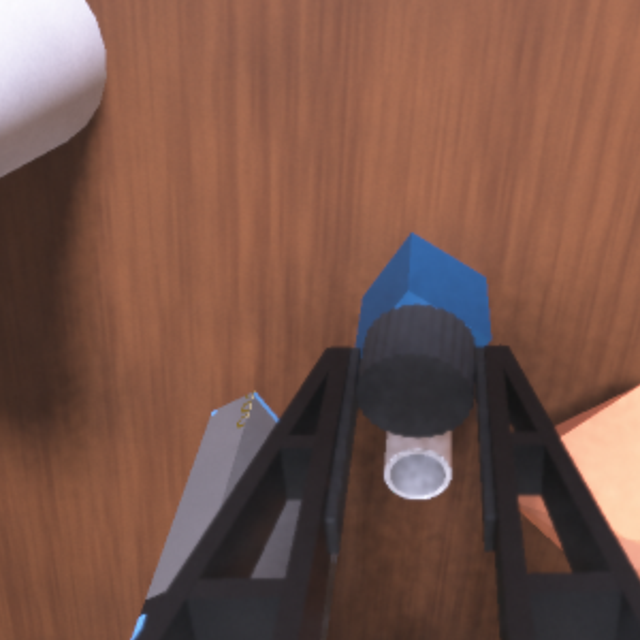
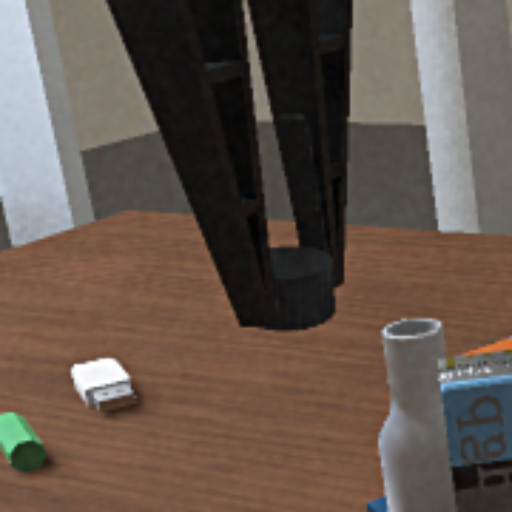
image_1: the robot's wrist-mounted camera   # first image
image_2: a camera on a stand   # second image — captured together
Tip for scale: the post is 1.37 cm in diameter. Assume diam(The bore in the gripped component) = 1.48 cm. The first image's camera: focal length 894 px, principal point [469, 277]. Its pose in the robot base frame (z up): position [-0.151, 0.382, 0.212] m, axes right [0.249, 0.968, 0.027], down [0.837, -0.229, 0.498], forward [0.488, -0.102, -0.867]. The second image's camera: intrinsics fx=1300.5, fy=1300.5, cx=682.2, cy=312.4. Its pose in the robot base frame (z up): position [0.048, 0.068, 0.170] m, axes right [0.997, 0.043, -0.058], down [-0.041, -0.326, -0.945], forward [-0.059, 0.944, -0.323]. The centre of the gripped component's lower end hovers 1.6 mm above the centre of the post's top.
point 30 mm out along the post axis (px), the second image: [395, 199]
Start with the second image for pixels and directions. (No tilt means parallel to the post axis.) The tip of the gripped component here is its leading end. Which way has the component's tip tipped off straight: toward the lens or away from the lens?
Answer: Away from the lens, by 7°.
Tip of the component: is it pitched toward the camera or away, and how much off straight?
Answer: Away, 7°
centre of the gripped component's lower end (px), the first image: [420, 347]
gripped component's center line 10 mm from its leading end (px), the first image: [415, 385]
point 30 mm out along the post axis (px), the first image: [413, 594]
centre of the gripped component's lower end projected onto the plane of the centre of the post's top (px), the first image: [420, 342]
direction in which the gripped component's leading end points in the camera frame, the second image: [-0.05, 0.91, 0.42]
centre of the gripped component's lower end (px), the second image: [291, 312]
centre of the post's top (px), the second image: [412, 327]
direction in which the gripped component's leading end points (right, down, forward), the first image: [0.04, -0.61, 0.80]
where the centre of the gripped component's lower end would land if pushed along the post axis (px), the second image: [292, 319]
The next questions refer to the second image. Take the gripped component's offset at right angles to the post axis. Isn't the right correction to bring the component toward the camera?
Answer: Yes
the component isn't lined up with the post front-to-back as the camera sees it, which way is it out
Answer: back, away from the camera
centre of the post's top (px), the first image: [417, 475]
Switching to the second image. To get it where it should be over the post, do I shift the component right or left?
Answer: right
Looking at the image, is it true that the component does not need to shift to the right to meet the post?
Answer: No
